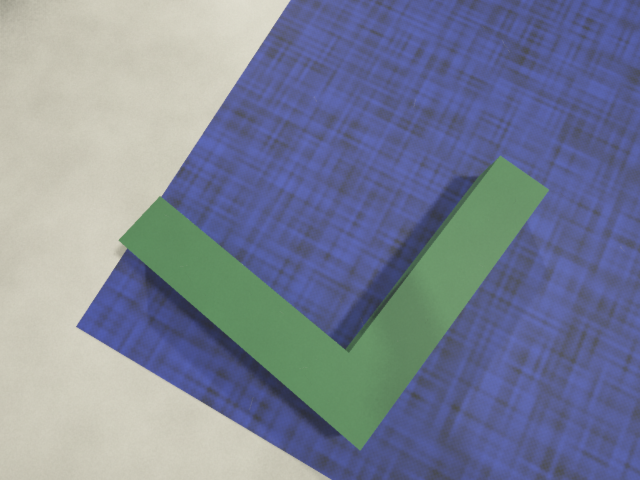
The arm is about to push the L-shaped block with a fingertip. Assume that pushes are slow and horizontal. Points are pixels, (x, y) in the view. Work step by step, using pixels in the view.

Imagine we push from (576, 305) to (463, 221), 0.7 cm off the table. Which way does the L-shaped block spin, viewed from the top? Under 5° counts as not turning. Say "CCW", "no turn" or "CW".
Center of mass: (344, 295)
Looking along the push, its line passes 6.0 cm right of the center of mass.
Pushing on the right turns it counterclockwise.
Answer: CCW
